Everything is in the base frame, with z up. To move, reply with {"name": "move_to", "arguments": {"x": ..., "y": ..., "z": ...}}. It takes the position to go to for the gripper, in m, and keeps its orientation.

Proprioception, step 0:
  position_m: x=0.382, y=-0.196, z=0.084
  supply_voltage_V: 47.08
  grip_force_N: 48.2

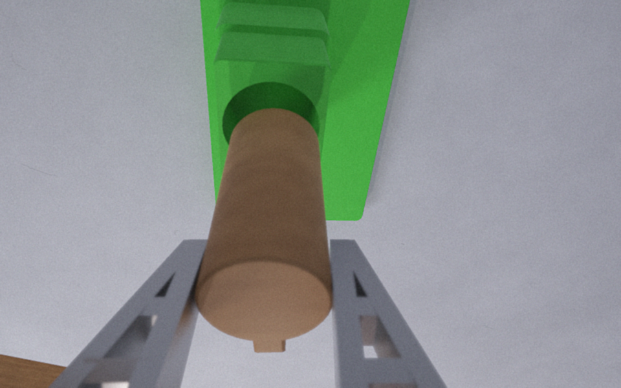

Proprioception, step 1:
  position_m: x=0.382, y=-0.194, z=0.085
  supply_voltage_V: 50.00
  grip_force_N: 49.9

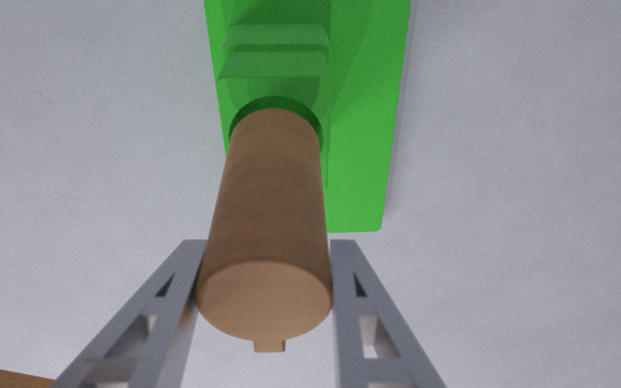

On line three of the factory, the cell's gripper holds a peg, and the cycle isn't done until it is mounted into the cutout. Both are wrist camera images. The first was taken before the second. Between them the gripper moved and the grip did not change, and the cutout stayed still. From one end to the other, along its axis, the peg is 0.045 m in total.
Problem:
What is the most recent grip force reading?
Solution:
49.9 N
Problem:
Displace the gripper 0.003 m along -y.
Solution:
{"name": "move_to", "arguments": {"x": 0.382, "y": -0.197, "z": 0.085}}
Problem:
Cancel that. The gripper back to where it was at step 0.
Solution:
{"name": "move_to", "arguments": {"x": 0.382, "y": -0.196, "z": 0.084}}
